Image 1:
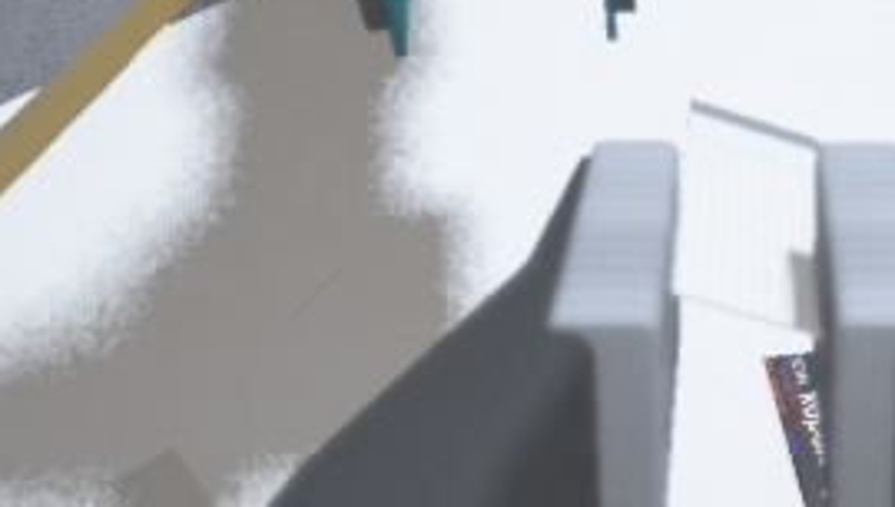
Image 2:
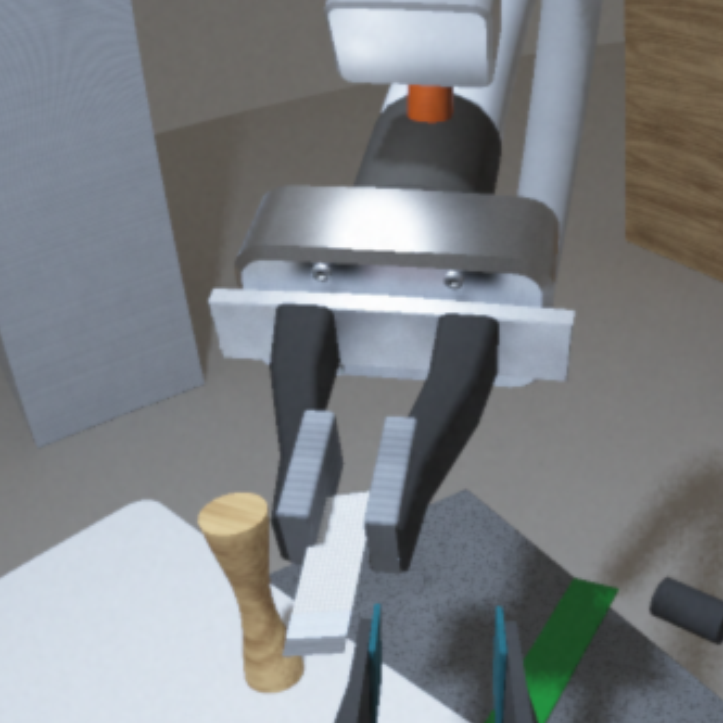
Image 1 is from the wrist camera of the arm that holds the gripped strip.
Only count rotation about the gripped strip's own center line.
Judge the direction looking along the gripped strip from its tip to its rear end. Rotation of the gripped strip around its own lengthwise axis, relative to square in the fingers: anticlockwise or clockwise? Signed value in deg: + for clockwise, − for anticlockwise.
-19
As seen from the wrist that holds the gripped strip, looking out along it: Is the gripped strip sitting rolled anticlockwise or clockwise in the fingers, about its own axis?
clockwise
